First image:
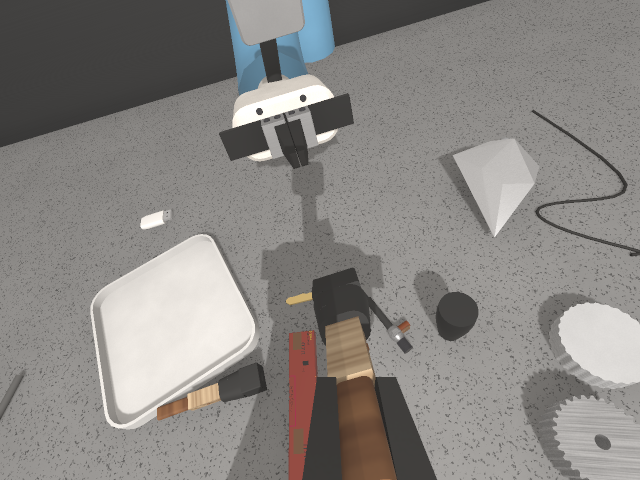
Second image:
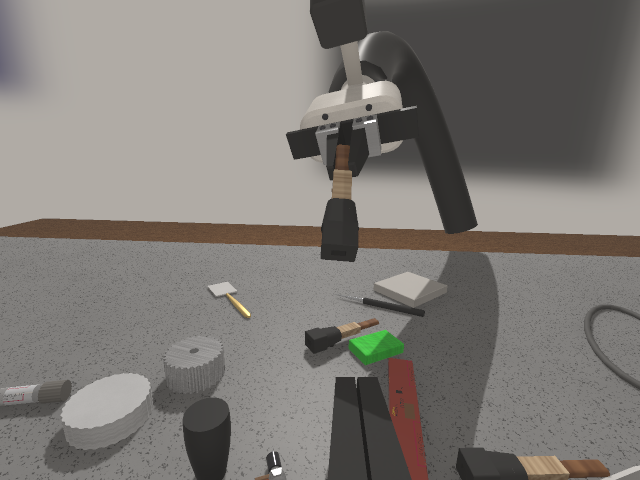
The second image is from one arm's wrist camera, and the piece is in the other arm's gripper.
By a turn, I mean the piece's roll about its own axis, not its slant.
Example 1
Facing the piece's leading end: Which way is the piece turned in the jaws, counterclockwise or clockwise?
clockwise

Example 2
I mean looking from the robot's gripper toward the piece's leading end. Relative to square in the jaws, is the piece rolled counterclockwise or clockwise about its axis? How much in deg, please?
19° counterclockwise

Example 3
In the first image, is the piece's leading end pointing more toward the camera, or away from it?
away

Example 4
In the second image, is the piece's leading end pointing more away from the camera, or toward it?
toward

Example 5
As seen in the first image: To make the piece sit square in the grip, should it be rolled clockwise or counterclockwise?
clockwise

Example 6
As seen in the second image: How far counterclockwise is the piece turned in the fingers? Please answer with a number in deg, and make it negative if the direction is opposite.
-19
